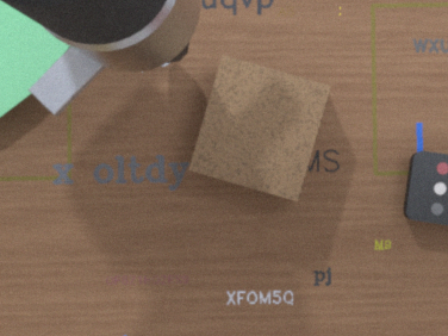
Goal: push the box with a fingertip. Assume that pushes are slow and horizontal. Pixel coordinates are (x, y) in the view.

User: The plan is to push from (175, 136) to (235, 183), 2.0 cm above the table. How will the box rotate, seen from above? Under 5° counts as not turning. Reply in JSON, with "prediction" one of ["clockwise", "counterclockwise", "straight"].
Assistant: {"prediction": "counterclockwise"}

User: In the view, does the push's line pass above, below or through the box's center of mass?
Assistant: Below it

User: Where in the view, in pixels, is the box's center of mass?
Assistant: (262, 130)

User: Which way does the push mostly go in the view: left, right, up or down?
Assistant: right
